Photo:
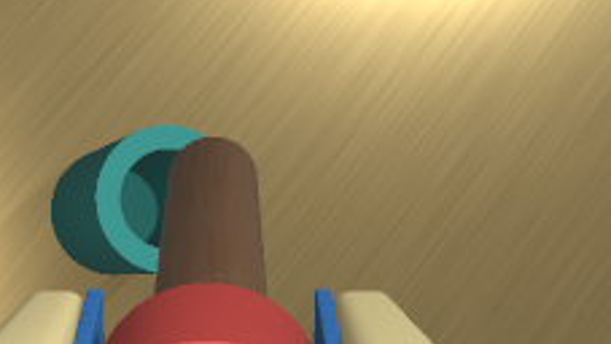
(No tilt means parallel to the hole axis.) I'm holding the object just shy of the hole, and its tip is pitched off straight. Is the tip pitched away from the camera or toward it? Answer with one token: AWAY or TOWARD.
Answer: AWAY
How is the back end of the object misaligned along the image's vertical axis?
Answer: Tilted down
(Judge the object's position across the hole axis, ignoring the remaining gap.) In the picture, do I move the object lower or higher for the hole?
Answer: Move it lower in the picture.
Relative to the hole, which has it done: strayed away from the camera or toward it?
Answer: away
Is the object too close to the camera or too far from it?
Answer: Too far
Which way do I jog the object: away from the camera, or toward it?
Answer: toward
